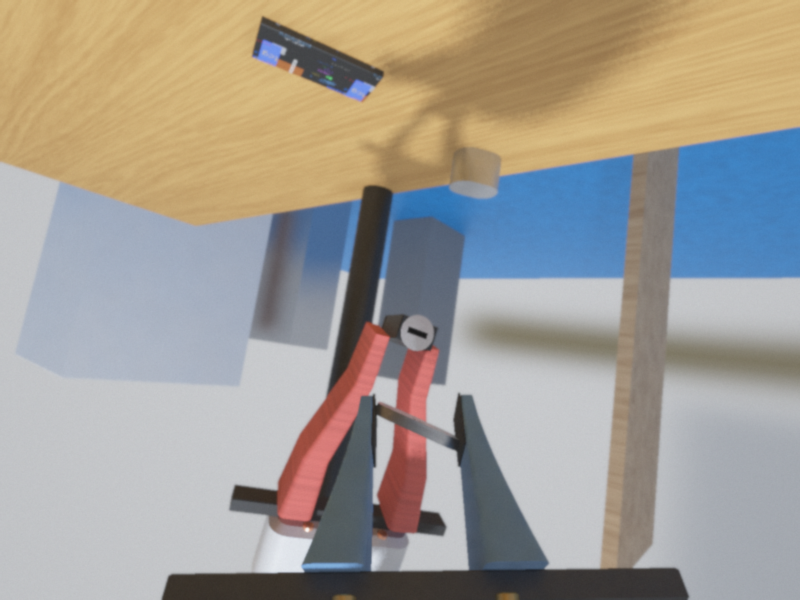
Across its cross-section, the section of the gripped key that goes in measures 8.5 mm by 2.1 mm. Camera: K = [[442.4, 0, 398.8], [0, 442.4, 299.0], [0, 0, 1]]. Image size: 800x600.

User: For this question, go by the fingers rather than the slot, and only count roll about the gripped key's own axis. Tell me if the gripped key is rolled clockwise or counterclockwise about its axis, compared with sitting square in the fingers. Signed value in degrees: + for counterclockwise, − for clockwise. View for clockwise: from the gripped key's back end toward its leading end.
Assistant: -24

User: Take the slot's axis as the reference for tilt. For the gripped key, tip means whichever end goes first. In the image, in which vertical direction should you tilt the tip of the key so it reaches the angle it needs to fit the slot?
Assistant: Up

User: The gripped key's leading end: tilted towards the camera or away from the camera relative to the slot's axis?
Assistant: away

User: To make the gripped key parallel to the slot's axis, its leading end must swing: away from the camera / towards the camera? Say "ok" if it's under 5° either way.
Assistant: towards

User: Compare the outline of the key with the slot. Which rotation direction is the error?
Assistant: Clockwise

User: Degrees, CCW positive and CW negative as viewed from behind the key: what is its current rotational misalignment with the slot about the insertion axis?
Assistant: -6°

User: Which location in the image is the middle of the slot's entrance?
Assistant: (417, 332)

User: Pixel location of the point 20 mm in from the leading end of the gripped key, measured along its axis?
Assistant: (414, 421)

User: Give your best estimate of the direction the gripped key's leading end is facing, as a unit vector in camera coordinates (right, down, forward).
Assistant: [0.00, 0.20, 0.98]

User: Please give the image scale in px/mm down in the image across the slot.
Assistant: 2.4

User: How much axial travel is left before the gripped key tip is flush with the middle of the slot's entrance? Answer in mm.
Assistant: 11.2 mm

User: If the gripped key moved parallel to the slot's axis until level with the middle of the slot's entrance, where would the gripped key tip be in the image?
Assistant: (401, 412)
